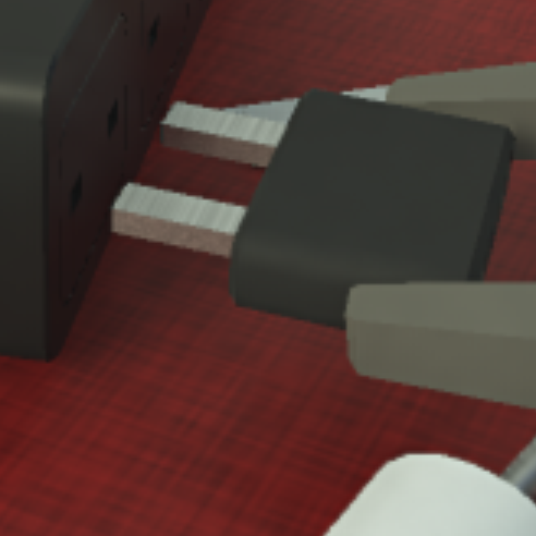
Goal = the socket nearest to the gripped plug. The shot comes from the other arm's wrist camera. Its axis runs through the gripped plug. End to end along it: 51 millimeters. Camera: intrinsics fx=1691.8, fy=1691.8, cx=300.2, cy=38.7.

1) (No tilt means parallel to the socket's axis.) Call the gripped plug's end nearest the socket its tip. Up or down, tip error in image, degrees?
Up 4°

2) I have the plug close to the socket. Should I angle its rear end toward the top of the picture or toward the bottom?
Top

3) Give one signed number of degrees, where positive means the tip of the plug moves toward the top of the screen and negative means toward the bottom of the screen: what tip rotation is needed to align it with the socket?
-4

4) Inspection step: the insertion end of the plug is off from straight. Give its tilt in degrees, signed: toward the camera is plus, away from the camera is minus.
-4°
